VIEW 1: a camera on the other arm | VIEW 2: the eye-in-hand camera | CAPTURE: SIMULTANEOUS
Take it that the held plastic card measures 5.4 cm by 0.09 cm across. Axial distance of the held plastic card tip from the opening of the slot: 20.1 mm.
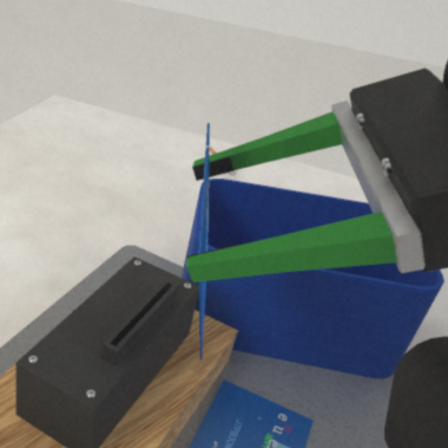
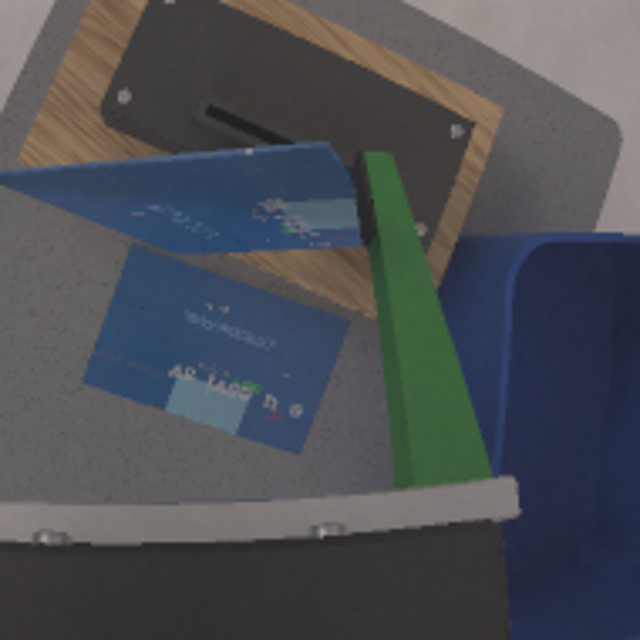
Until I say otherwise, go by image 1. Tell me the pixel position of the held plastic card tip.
x=204, y=303

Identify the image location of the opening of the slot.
x=143, y=312

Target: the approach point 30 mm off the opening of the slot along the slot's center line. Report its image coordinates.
x=151, y=263

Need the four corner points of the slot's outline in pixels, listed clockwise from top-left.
x=167, y=282, x=173, y=285, x=115, y=346, x=109, y=343

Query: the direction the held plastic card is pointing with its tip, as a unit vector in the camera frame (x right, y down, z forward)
[0.15, 0.54, 0.83]

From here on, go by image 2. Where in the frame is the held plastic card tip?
x=280, y=248

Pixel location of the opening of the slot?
x=300, y=151

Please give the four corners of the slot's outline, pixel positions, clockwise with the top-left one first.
x=209, y=103, x=392, y=187, x=388, y=198, x=204, y=114

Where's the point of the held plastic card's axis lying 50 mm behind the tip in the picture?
x=217, y=209

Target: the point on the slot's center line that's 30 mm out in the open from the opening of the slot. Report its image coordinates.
x=326, y=137

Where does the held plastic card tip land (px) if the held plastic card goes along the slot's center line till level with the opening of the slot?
x=267, y=247

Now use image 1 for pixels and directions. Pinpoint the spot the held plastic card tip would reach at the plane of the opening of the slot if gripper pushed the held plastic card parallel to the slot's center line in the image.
x=196, y=335

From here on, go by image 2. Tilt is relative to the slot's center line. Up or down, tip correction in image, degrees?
Up 9°

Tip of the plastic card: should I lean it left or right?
Left.

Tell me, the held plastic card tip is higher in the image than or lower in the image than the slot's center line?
Lower

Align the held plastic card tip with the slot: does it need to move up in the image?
Yes

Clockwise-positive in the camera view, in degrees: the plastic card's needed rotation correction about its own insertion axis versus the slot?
24°

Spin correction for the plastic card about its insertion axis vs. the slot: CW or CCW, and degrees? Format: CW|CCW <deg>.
CW 24
